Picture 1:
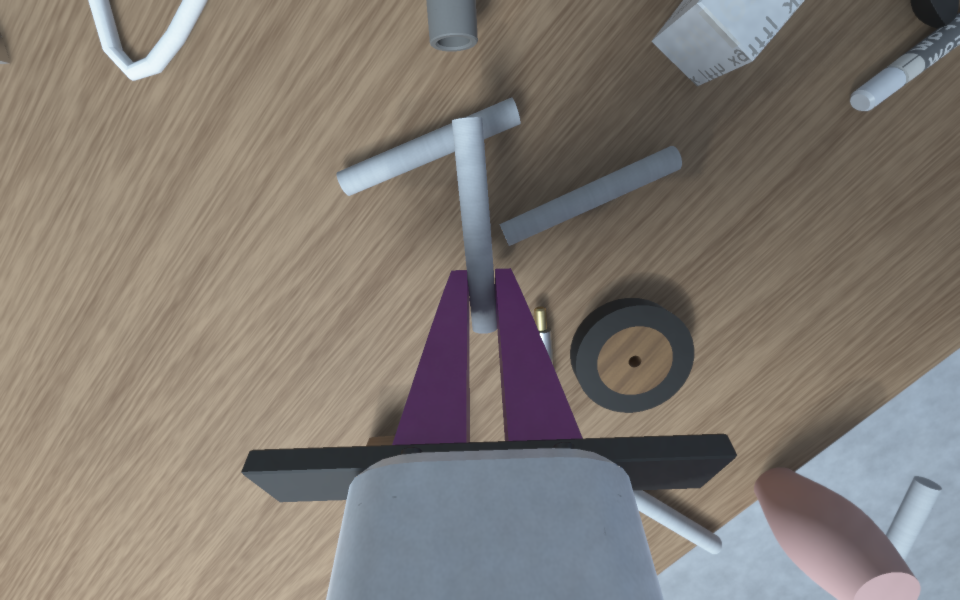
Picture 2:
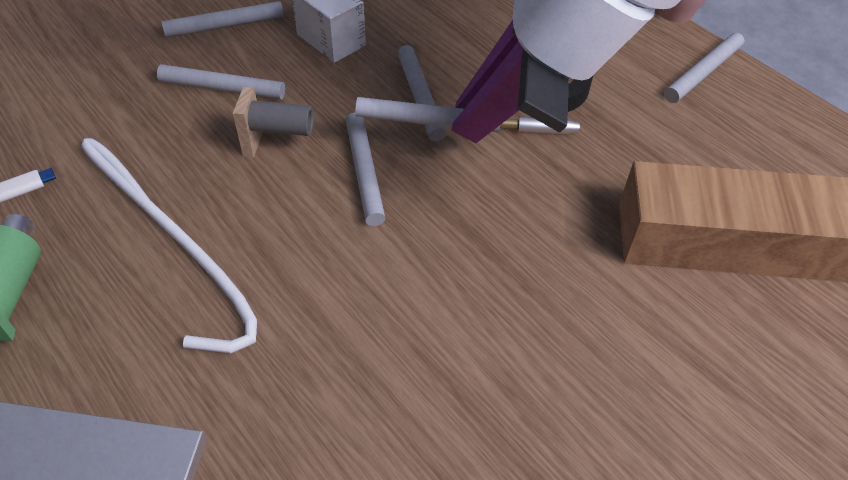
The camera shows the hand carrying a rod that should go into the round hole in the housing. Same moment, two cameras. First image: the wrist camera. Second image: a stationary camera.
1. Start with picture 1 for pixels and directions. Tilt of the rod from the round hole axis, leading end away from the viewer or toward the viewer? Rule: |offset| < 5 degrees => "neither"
neither
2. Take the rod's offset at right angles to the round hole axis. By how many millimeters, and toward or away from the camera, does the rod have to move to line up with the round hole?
10.7 mm away from the camera.
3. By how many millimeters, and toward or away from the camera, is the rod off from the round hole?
10.7 mm toward the camera.
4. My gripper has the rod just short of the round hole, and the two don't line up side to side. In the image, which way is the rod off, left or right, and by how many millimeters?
Right, 2.7 mm
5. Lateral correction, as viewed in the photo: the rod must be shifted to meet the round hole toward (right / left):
Left
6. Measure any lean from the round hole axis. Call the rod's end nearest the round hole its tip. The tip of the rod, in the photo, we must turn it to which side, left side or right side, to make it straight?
right
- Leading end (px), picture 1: (467, 119)
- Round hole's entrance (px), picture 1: (453, 43)
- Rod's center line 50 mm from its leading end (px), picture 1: (479, 265)
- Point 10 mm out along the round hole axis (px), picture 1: (456, 76)
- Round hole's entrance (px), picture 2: (310, 121)
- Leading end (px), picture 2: (356, 106)
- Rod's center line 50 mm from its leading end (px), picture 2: (451, 117)
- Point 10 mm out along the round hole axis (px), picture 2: (328, 122)
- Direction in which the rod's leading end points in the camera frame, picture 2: [-0.99, -0.11, 0.00]
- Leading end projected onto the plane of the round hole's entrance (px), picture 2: (309, 102)
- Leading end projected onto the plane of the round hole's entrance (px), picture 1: (461, 30)
